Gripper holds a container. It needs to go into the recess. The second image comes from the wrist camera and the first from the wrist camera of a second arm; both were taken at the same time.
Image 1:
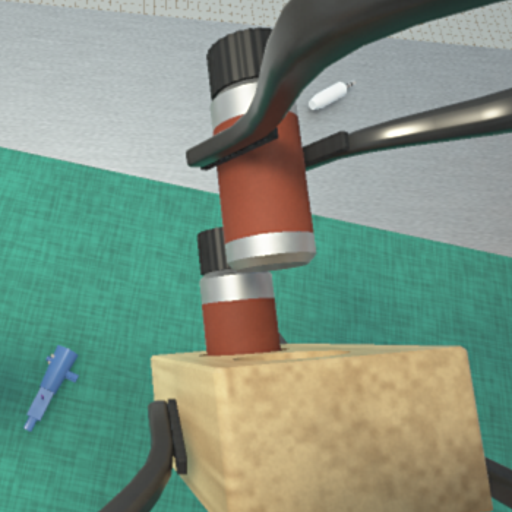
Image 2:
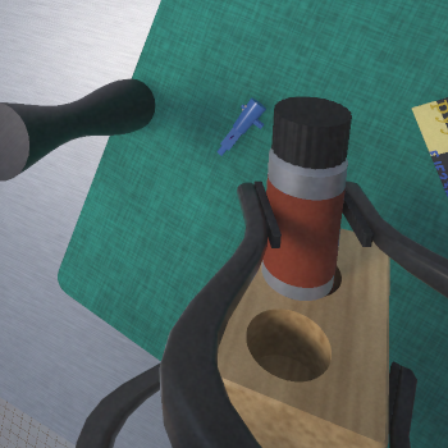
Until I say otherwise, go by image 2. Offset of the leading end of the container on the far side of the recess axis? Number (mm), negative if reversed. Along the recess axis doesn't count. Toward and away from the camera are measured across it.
4.6
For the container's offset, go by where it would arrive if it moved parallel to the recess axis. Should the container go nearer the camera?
Yes
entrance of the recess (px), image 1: [289, 355]
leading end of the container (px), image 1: [272, 267]
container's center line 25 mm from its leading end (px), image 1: [259, 168]
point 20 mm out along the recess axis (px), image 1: [279, 268]
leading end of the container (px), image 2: [296, 278]
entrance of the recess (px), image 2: [287, 342]
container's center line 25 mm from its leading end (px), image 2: [302, 209]
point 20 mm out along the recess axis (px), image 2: [292, 291]
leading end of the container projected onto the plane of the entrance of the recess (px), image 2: [291, 330]
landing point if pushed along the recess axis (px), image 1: [282, 354]
